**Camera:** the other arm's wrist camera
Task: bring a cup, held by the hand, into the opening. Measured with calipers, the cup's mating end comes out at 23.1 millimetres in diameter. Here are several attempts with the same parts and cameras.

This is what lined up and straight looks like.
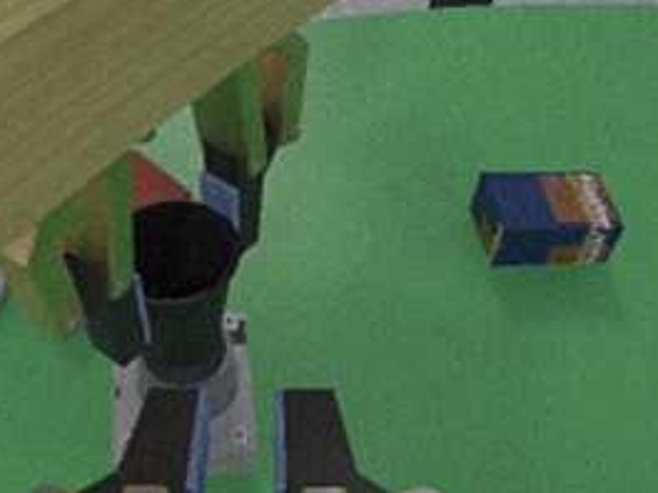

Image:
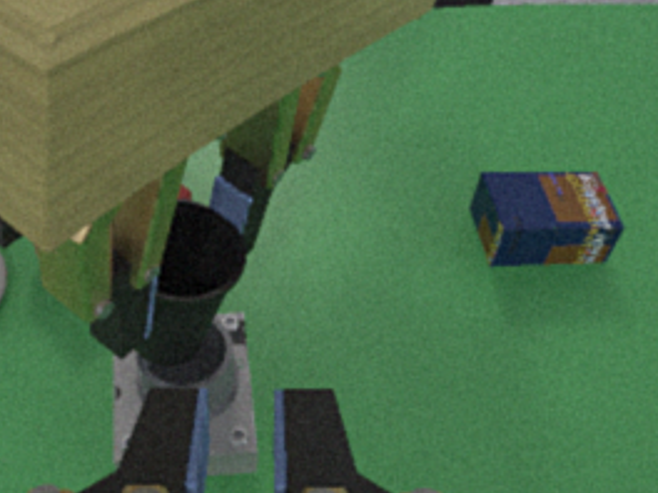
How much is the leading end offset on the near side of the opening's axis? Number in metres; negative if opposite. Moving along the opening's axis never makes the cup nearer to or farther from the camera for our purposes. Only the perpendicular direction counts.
-0.0029
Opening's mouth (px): (184, 348)
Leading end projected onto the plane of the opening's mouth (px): (167, 343)
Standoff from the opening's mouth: 0.0050 m
